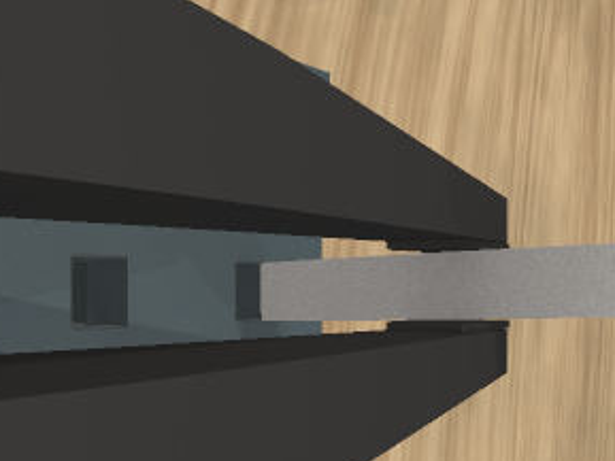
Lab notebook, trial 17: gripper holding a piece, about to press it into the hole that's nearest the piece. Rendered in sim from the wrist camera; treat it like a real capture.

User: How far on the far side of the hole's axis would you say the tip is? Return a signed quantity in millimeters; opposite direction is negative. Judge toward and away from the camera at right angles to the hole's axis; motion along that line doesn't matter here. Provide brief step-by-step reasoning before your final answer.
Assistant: Tip at (279, 291), hole at (256, 291)
Gap along the axis ≈ 6.1 mm
Pushed straight in, it lands at (259, 291)
Its miss has a component of 2.6 px away from the camera
Scale that way ≈ 3.49 px/mm
Offset = 2.6 / 3.49 = 0.7 mm
Answer: +0.7
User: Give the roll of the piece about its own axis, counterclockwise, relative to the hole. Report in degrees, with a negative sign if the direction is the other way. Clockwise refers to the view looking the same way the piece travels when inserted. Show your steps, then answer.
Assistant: Across its tip, its midline runs from (278, 263) to (280, 319)
Matched to the hole, that would run from (278, 263) to (280, 319)
So it's rolled about 0°
Answer: 0
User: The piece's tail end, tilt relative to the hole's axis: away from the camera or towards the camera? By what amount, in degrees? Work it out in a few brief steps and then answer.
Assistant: Tip at (279, 291)
50 mm back along its center line: (502, 284)
If it were straight, that would be at (492, 293)
The difference has a component of 10.4 px away from the camera
At about 2.94 px/mm, that's 10.4 / 2.94 = 3.5 mm
Its tail end leans asin(3.5 / 50) = 4° that way, so its tip points towards the camera
Answer: away, 4°
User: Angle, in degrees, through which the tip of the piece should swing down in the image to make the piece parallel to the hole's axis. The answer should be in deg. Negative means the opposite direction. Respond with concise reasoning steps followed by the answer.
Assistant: Tip at (279, 291)
50 mm back along its center line: (502, 284)
If it were straight, that would be at (492, 293)
The difference has a component of 8.9 px up in the image
At about 6.02 px/mm, that's 8.9 / 6.02 = 1.5 mm
Its tail end leans asin(1.5 / 50) = 2° that way, so its tip points down in the image
Answer: -2
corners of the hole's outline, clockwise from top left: (235, 261), (277, 263), (277, 319), (235, 321)
